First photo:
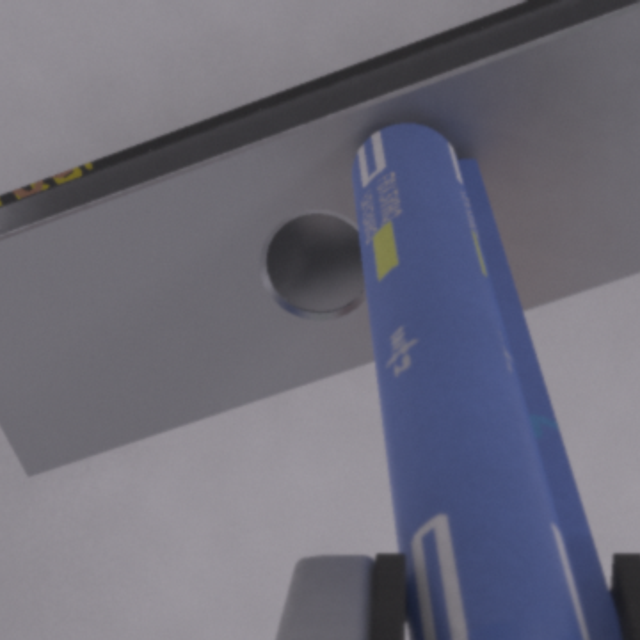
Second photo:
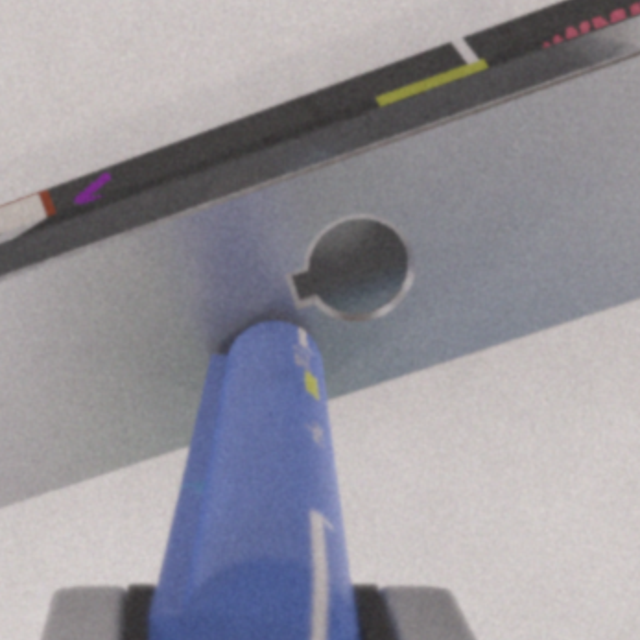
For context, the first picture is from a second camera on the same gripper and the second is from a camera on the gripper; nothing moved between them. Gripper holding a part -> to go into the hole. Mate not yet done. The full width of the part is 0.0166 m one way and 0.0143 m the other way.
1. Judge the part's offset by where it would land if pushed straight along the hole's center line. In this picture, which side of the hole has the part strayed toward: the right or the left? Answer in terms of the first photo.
It has strayed toward the right.

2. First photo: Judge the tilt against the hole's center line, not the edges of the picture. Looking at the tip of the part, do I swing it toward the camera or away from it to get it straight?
Away

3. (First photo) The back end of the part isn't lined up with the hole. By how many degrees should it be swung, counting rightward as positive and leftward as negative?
-6°

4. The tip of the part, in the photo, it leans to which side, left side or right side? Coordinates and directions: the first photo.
left

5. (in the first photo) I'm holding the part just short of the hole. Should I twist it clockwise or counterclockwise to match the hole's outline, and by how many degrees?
Counterclockwise, 20 degrees.

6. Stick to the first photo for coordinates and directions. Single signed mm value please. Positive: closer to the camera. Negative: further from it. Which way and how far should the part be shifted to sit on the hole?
-15.7

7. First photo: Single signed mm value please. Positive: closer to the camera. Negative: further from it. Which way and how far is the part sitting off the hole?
15.7
